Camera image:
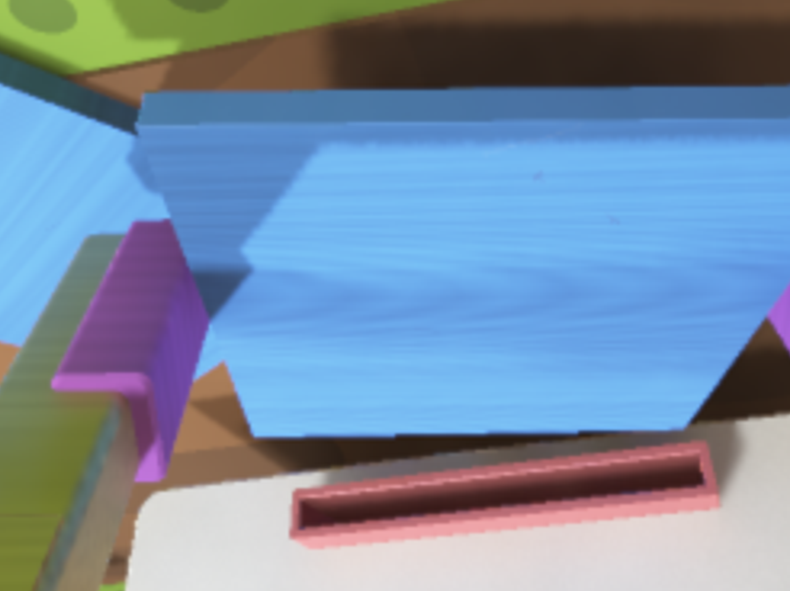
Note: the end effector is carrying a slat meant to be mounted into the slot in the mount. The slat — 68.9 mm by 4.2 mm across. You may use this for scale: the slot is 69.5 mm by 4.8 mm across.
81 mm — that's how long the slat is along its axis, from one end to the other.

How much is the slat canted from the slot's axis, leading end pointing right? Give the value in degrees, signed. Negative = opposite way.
-18
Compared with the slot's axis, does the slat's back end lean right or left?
Right
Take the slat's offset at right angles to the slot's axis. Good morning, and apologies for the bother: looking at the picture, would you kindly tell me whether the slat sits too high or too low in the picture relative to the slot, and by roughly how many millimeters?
Too high, by 7.3 mm
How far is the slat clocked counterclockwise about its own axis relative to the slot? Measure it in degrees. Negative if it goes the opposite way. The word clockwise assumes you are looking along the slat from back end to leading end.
0
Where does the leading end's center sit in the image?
[468, 420]
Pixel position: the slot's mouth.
[489, 491]
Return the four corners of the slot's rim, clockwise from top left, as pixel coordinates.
[300, 498], [698, 452], [705, 484], [298, 527]
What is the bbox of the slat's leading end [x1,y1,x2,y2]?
[254, 403, 682, 437]
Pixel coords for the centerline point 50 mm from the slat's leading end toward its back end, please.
[494, 270]
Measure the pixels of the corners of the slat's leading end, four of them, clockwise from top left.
[257, 410], [676, 403], [682, 429], [254, 437]
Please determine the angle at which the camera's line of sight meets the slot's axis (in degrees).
19°
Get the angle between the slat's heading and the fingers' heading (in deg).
65°
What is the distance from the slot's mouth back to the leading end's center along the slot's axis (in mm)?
13.9 mm
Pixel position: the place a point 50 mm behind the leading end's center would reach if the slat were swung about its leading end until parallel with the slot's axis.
[362, 283]
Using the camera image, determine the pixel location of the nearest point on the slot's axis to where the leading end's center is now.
[468, 468]
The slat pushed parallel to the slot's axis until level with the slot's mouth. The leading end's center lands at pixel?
[489, 446]
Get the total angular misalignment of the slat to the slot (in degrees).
18°
